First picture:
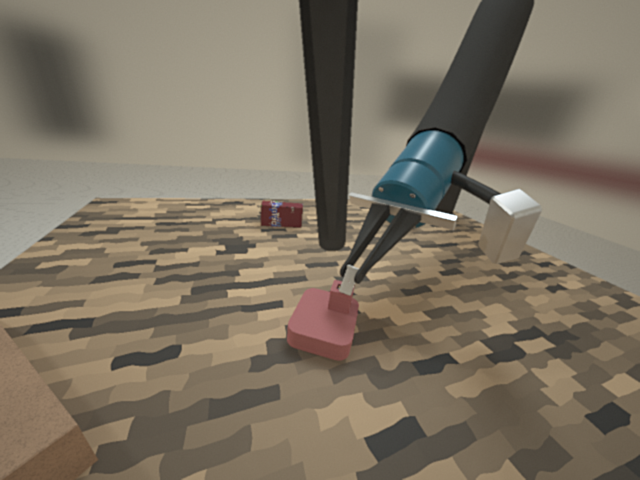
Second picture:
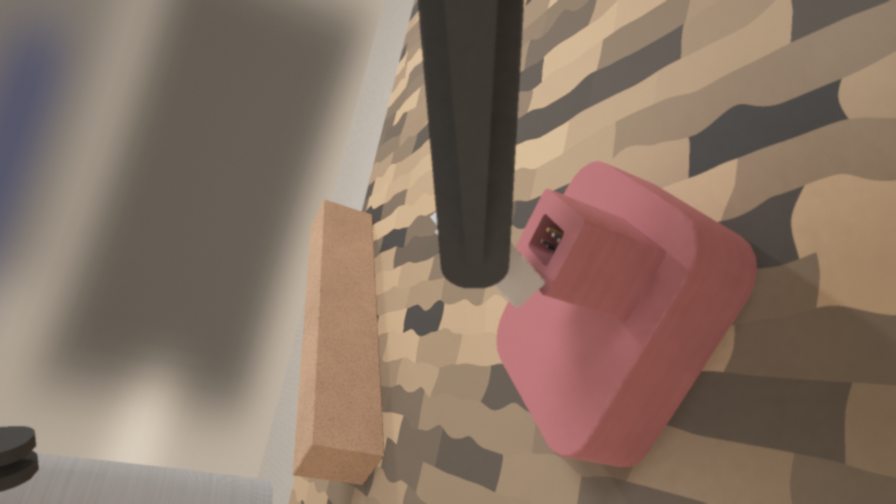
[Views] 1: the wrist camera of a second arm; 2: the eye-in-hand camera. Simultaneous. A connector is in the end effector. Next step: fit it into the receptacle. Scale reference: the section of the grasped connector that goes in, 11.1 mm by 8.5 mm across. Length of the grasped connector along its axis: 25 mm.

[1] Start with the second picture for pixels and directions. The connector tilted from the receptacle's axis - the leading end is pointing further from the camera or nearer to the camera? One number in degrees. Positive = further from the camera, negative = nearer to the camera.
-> 17

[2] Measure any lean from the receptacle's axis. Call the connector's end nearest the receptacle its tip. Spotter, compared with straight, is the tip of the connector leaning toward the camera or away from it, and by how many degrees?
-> Away from the camera, 17°

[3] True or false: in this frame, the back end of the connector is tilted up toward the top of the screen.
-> True

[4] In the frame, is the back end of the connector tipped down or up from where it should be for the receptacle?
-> up

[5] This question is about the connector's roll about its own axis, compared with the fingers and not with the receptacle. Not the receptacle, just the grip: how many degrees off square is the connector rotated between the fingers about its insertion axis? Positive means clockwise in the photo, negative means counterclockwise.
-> -27°

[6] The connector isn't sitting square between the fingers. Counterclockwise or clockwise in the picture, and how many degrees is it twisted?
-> Counterclockwise, 27°
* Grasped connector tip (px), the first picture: (344, 292)
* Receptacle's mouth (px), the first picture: (342, 287)
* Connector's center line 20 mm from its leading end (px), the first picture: (352, 272)
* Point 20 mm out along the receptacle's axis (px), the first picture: (346, 270)
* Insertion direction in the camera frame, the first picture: [-0.12, 0.89, 0.45]
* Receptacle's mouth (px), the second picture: (545, 239)
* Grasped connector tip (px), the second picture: (520, 283)
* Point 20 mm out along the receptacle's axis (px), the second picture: (467, 212)
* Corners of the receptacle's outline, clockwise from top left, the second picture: (544, 212), (565, 232), (546, 268), (527, 246)
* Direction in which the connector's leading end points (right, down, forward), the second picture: [0.55, 0.58, 0.60]
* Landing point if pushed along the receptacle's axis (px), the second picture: (530, 286)
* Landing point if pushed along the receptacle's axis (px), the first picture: (344, 294)

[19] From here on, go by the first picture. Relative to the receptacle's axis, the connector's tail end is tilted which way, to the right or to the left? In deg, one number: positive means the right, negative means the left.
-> 10
